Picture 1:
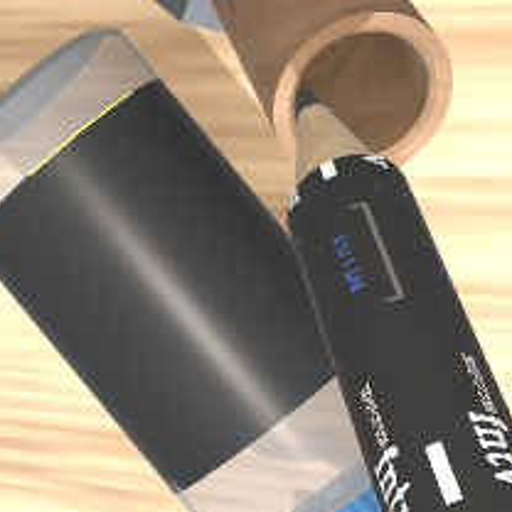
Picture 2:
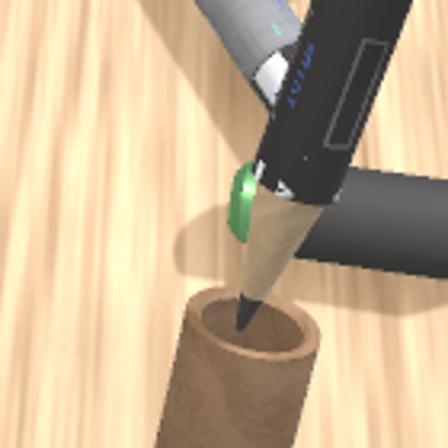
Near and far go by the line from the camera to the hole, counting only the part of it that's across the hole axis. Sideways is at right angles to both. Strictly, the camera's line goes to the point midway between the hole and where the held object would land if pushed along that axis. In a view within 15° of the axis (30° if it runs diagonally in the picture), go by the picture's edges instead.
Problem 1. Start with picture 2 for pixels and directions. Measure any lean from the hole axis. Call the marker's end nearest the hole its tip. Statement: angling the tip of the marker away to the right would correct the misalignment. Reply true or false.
true
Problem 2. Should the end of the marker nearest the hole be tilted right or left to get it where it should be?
right
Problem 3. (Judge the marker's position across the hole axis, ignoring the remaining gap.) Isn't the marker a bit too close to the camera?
Yes
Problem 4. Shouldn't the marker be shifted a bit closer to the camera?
No
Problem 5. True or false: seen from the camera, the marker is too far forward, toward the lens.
True
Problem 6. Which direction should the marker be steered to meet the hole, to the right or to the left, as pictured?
It should be steered to the right.
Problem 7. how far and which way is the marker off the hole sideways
2.0 mm left
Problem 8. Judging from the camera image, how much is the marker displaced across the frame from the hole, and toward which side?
2.0 mm toward the left
